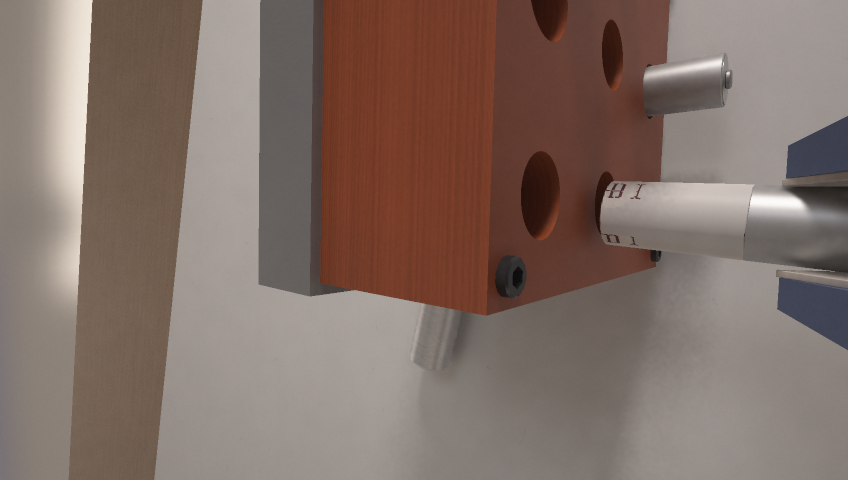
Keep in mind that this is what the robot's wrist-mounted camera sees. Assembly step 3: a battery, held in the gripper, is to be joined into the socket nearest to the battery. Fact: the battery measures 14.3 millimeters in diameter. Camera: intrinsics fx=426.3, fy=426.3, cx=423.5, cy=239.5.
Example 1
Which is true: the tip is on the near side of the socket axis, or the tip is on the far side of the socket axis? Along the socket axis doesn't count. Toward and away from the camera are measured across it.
Near side
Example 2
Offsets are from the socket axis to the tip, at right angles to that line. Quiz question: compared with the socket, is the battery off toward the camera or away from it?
Toward it
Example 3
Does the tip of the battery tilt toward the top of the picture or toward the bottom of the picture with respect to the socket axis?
Up
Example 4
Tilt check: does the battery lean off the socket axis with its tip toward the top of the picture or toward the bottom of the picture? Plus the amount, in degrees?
Up, 4 degrees
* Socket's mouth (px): [606, 204]
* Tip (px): [609, 212]
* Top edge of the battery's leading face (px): [613, 181]
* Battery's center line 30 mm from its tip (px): [782, 225]
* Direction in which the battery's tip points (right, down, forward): [-0.75, -0.11, 0.65]
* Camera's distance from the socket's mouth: 11.2 cm
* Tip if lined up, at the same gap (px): [619, 204]
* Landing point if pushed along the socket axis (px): [596, 212]
